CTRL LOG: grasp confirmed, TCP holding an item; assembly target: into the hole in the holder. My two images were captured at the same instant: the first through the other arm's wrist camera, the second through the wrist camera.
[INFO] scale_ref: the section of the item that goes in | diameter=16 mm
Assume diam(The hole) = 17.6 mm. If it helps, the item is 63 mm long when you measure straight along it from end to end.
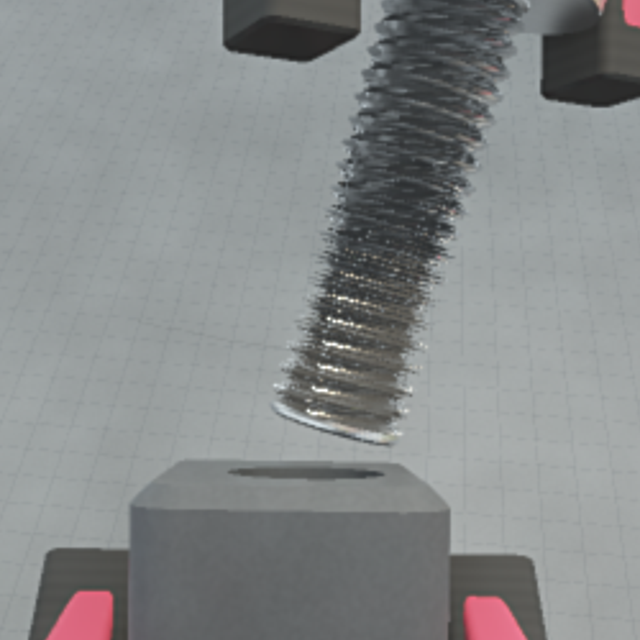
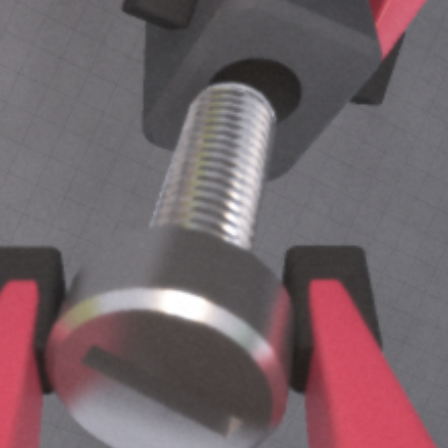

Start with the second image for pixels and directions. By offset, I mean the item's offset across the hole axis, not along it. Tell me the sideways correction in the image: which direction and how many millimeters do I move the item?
Right, 4.0 mm
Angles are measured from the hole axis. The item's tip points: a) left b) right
b
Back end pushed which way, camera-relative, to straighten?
Away from the camera.
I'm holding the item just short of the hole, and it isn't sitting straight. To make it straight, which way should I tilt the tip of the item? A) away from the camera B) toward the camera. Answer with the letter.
B
